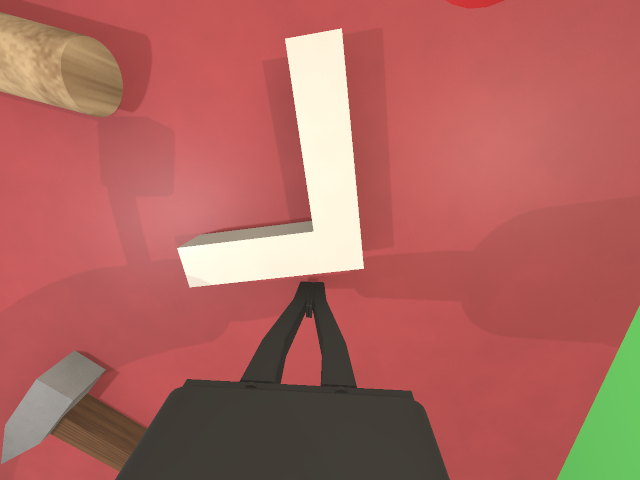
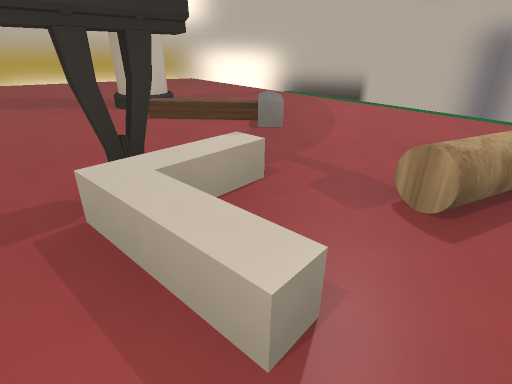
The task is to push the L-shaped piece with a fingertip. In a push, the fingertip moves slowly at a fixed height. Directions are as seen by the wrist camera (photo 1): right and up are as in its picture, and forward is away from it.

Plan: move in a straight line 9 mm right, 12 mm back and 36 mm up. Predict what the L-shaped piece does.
It slides, and turns counterclockwise by about 5° (seen from above).

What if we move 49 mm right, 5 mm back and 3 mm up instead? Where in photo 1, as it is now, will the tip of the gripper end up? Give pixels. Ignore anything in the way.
(382, 284)
